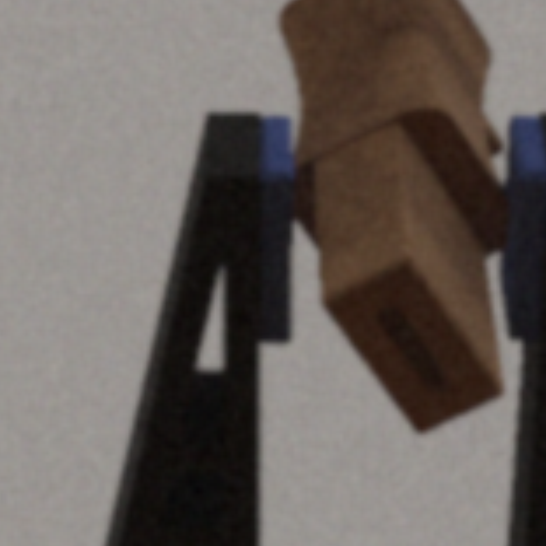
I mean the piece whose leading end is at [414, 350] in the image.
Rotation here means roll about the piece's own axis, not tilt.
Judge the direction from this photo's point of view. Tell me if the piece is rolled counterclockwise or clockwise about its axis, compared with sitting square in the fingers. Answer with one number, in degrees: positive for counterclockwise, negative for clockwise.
31
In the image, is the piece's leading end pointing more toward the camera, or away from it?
toward
